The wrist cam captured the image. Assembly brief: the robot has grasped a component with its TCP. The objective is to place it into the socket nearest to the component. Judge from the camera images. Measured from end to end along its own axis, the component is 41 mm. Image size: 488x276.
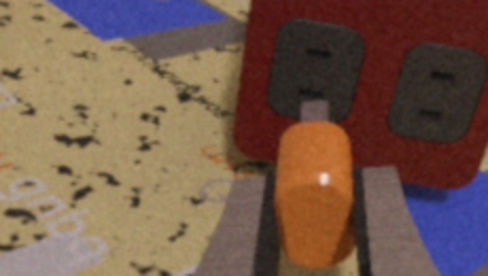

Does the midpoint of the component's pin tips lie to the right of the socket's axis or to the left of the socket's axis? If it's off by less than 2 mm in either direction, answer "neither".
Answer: neither

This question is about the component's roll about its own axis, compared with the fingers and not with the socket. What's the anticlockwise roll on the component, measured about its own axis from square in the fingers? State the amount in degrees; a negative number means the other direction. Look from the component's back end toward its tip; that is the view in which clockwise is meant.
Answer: 0

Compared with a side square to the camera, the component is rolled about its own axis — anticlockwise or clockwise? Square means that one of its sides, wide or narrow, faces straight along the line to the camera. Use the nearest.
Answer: anticlockwise

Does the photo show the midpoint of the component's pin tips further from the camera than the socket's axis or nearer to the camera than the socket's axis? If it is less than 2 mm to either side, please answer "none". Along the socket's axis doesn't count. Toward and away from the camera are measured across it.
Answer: none

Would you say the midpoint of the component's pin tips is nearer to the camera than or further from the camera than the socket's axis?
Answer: further

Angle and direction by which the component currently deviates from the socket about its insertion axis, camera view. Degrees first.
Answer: 16° counterclockwise
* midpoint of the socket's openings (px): (314, 74)
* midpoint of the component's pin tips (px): (317, 125)
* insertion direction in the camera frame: [-0.02, -0.56, 0.83]
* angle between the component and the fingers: 0 degrees
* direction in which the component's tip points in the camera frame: [-0.02, -0.56, 0.83]
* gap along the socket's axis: 27 mm
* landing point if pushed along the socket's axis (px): (318, 78)
